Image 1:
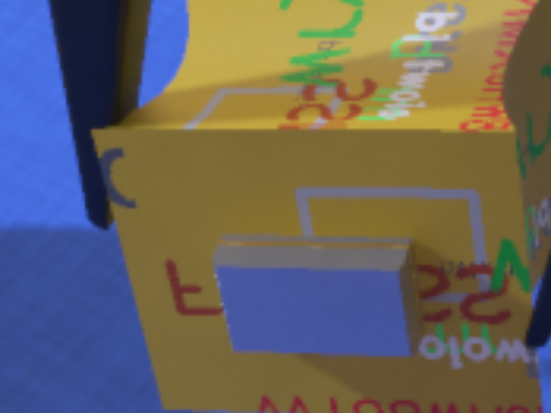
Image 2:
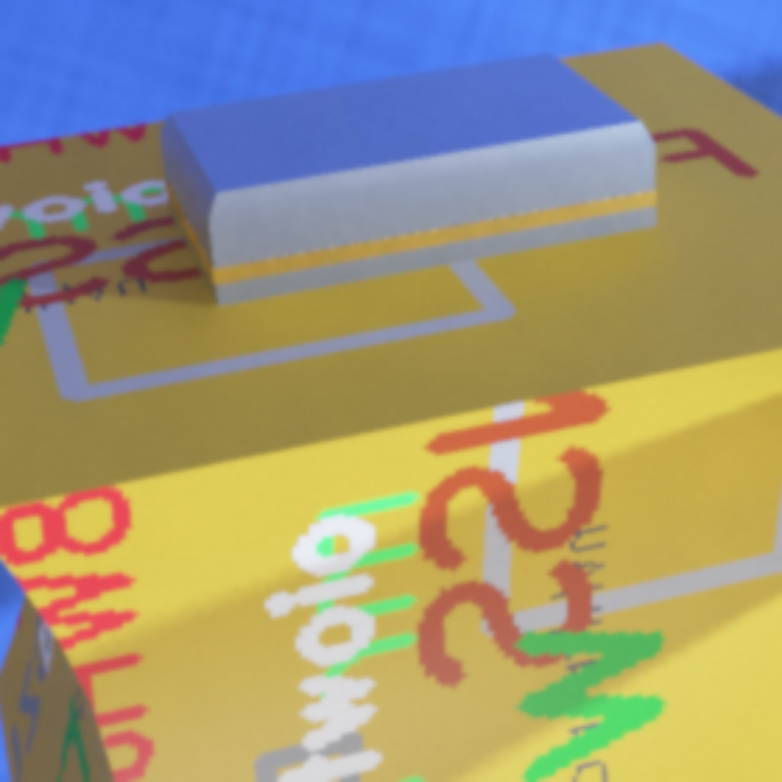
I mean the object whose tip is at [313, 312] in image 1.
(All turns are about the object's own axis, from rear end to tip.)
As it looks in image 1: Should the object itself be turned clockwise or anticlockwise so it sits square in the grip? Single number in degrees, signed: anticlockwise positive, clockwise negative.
-17

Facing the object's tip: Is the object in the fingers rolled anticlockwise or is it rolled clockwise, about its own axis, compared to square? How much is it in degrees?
17° anticlockwise

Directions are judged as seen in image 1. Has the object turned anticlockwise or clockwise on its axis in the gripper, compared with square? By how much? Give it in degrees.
17° anticlockwise
